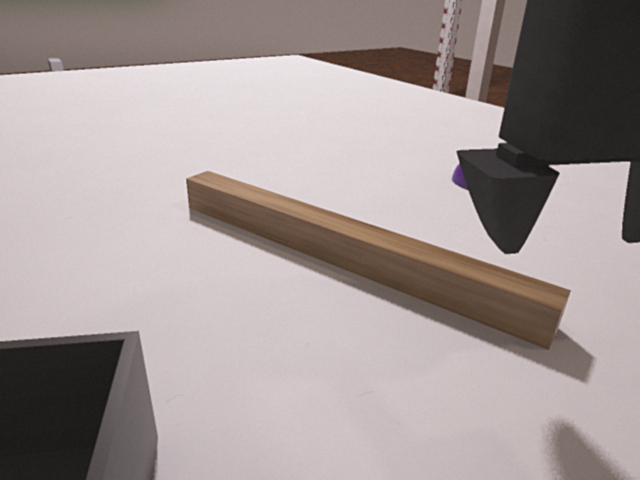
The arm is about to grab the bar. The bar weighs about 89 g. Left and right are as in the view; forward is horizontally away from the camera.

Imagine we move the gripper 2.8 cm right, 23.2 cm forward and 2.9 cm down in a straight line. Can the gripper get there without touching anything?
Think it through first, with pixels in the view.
Path of the gripper's tip: (571, 246) to (479, 150)
Height above the table: 5.4 cm to 2.6 cm
Nothing is in the way.
Answer: Yes.
